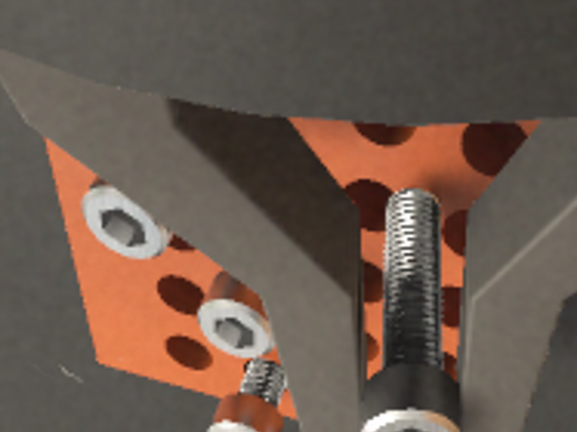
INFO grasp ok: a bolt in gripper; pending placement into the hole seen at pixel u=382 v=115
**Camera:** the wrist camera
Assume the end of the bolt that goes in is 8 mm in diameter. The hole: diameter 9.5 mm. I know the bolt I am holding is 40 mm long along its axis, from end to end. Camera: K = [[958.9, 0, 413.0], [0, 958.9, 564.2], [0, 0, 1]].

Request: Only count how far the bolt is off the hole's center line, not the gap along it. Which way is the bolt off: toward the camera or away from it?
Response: Away from the camera, 9.6 mm.

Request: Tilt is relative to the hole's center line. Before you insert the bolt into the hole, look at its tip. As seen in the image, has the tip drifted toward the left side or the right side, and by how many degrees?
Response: The left side, 13 degrees

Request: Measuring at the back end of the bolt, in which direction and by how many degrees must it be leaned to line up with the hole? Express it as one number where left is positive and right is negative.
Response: +13°

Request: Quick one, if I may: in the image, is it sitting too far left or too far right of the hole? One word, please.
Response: right

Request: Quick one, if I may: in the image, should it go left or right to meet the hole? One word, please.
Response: left

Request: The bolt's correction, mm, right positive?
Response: -8.2 mm
